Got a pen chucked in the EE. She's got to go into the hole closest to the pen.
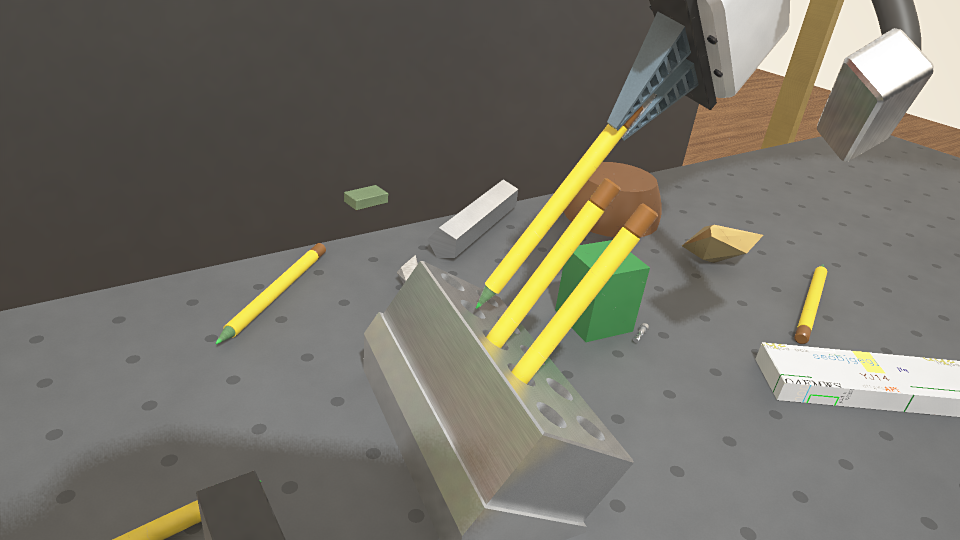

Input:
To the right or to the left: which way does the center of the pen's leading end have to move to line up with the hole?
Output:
Left
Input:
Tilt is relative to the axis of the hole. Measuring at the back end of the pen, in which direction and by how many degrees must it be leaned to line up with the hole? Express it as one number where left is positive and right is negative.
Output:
+2°
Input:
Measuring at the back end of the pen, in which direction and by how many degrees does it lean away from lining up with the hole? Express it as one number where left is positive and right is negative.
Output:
-2°
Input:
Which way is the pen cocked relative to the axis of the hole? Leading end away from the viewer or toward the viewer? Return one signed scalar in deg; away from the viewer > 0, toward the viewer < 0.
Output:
0
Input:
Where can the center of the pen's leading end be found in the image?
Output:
[476, 308]
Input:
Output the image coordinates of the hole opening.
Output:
[472, 309]
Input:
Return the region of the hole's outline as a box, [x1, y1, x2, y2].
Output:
[460, 299, 485, 318]
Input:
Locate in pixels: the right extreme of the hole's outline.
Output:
[485, 318]
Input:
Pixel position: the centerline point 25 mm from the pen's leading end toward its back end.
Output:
[504, 271]
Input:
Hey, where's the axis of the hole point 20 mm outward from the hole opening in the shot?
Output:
[494, 279]
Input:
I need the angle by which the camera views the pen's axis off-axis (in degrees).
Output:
76
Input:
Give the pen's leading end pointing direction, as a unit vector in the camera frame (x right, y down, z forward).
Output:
[-0.59, 0.78, 0.21]
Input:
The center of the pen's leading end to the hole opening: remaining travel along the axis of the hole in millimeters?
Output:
1.1 mm
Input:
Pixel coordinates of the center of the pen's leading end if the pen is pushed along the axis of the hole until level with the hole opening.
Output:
[475, 309]
